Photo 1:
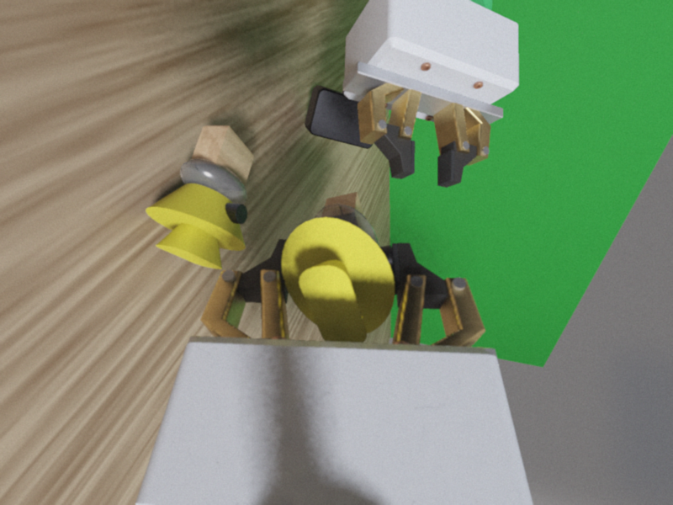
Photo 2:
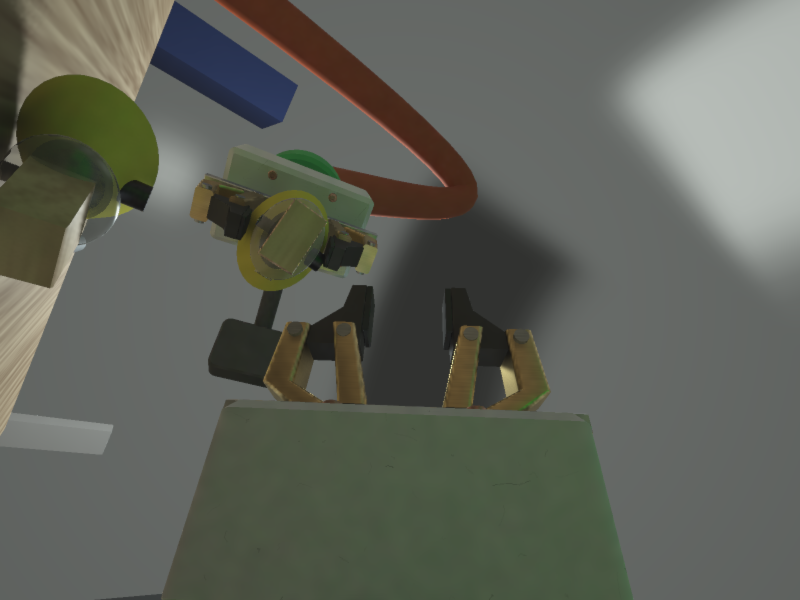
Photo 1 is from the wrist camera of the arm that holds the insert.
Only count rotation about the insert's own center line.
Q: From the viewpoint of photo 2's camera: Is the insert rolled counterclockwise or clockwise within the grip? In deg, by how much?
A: Clockwise, 16°
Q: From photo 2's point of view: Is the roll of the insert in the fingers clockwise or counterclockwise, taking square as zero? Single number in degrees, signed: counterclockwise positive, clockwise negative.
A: -16
